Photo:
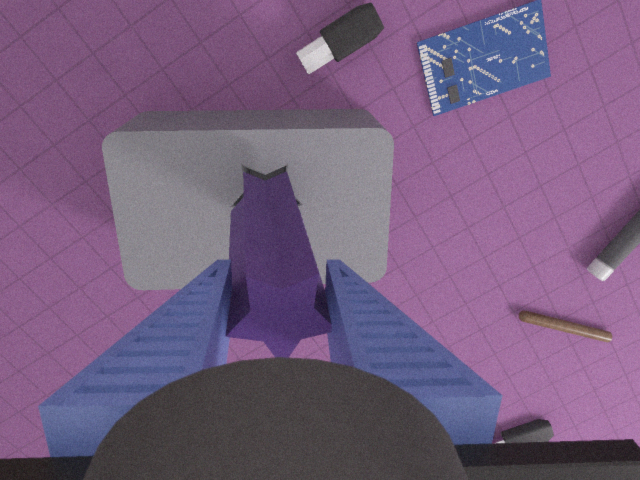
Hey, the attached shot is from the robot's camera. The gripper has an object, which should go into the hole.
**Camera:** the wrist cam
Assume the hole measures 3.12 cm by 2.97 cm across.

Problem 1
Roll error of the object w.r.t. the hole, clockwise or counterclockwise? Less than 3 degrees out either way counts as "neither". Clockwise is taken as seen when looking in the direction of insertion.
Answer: neither

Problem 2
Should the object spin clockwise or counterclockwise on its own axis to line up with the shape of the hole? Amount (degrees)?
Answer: counterclockwise, 2 degrees

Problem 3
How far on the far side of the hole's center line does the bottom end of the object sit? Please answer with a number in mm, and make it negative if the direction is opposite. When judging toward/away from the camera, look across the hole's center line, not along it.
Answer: -0.2

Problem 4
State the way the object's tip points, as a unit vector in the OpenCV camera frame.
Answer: [-0.14, -0.40, 0.91]

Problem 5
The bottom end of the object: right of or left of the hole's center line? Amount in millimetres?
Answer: 0.0 mm

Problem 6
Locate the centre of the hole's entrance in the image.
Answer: [265, 194]

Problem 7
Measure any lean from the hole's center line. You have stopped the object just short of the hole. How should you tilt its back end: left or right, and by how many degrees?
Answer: Left, 4°

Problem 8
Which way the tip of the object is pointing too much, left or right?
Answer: It points too much to the left.

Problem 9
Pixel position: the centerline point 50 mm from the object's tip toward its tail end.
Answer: [272, 246]

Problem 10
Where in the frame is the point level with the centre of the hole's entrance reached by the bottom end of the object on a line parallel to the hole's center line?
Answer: [265, 194]

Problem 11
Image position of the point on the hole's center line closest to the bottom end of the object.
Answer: [265, 200]
